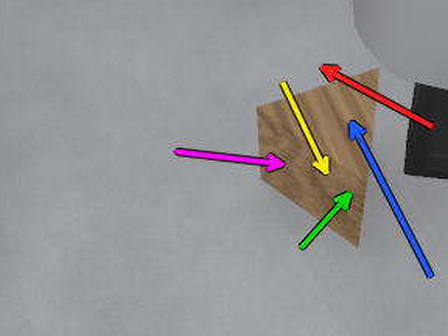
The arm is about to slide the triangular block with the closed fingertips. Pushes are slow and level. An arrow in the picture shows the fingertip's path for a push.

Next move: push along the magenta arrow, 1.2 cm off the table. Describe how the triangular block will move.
It slides along with almost no turn.
